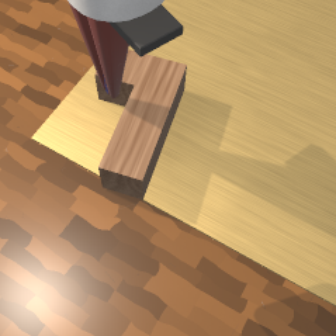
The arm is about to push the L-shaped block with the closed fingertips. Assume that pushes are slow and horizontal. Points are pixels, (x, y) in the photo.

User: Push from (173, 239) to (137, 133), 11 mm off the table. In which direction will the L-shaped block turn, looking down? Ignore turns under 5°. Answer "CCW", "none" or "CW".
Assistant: CW
